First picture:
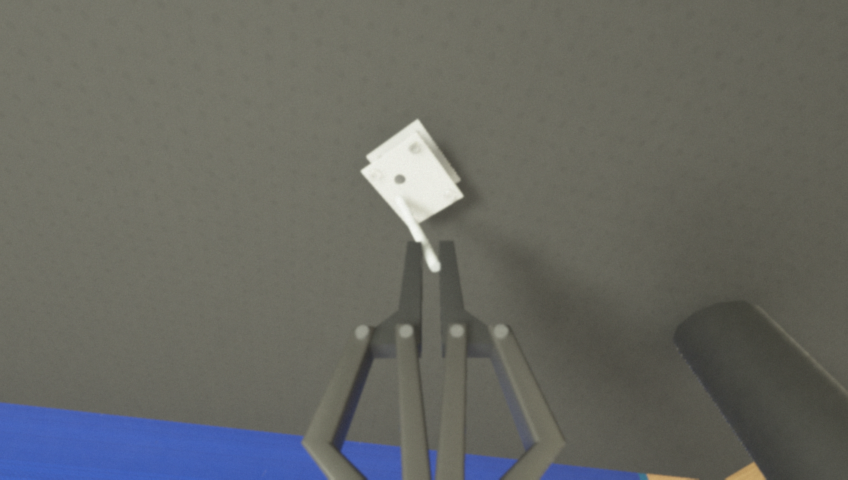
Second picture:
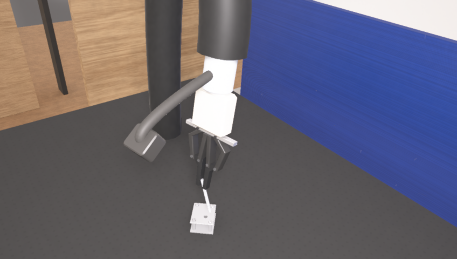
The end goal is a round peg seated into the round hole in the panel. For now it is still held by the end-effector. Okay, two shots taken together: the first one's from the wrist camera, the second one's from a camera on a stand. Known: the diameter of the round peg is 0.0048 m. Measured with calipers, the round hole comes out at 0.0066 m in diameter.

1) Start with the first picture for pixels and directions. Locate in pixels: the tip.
(399, 199)
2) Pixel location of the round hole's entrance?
(400, 179)
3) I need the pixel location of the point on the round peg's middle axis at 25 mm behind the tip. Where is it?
(412, 222)
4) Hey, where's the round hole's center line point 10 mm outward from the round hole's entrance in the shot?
(398, 188)
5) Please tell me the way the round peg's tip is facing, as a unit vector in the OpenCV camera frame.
[-0.30, -0.56, 0.77]
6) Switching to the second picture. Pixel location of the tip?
(210, 211)
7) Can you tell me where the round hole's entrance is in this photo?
(205, 216)
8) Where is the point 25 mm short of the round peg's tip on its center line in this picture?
(206, 198)
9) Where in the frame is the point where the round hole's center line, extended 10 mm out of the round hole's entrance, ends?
(205, 212)
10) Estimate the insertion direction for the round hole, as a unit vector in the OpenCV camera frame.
[-0.05, 0.84, 0.55]
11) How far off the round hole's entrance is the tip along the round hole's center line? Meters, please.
0.0032 m
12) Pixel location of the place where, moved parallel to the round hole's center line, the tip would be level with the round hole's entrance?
(209, 213)
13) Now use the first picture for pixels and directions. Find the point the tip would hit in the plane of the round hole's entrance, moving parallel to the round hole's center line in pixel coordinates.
(400, 196)
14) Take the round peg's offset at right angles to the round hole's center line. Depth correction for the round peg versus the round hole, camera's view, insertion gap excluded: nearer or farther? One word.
nearer
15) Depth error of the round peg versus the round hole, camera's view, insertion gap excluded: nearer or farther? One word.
farther
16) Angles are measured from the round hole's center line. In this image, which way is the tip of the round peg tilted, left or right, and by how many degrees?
Left, 18 degrees
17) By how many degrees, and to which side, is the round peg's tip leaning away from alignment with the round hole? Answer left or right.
18 degrees, left
